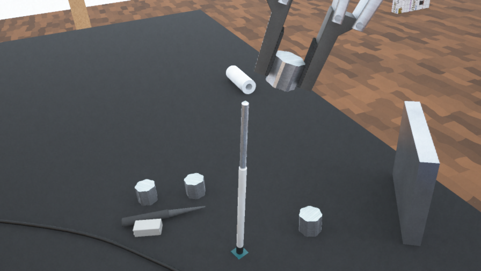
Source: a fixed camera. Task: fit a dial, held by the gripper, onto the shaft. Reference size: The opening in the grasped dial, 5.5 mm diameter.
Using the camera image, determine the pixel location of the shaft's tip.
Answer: (245, 101)

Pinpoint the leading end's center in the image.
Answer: (280, 83)

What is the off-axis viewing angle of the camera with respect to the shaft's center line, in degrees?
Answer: 57.3 degrees

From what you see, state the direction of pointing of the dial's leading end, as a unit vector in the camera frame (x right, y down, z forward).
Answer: [-0.29, 0.78, 0.55]

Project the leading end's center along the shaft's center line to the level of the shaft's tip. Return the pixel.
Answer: (279, 88)

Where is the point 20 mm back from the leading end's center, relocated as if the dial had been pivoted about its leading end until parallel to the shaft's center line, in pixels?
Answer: (282, 58)

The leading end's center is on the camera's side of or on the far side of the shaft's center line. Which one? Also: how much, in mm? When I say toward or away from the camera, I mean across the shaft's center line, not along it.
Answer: far side, 21.6 mm

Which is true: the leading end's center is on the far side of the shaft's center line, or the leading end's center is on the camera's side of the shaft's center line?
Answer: far side

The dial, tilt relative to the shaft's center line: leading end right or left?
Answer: left

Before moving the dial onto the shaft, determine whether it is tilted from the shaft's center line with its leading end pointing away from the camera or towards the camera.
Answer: towards
